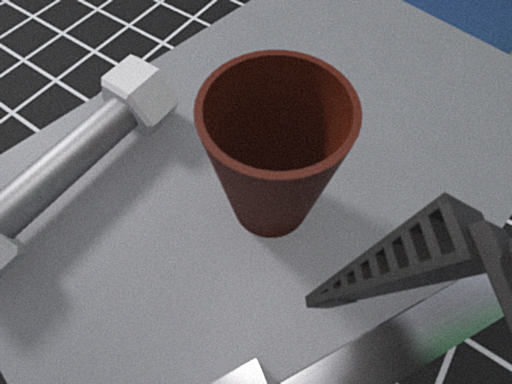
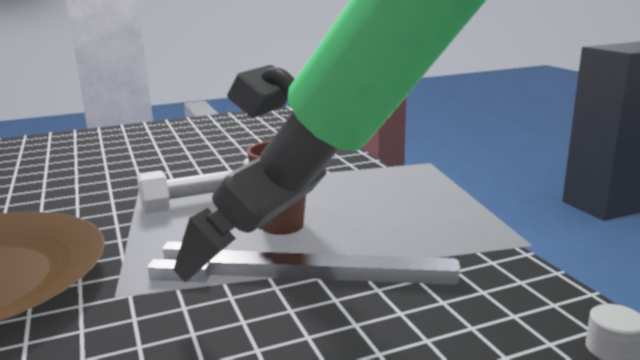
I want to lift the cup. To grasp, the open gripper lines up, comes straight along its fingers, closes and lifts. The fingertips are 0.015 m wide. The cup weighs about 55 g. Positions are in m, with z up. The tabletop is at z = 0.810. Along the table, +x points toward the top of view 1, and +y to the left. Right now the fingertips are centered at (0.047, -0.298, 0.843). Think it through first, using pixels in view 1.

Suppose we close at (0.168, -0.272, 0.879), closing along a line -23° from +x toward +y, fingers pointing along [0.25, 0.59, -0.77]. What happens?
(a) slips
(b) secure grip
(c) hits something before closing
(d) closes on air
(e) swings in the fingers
Open fingertips: (221, 247) and (308, 65)
Their height above the table: 0.069 m
Way in: clear.
The fingers overlap it by 0.034 m from their tips.
Width at the pads: 0.066 m
Once gripped, the pads press on it about 10° from head-on.
Weight: about 55 g
Center of mass: (273, 167)
The pads can hold that.
Answer: b
